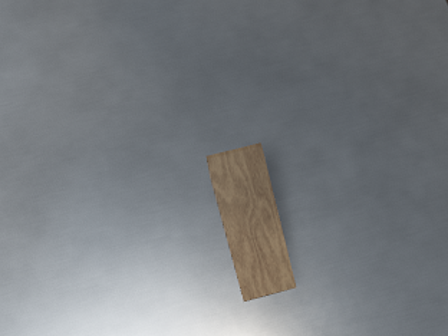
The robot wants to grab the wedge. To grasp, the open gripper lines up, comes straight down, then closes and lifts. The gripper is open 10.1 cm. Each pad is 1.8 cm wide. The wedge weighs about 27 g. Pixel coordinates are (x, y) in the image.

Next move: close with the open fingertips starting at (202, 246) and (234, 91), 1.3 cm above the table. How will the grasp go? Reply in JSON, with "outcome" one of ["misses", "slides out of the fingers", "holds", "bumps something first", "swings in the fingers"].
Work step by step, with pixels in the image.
Way in: clear.
The fingers overlap it by 1.8 cm from their tips.
They meet a corner or a slope.
That's too steep for friction to hold.
Answer: {"outcome": "slides out of the fingers"}
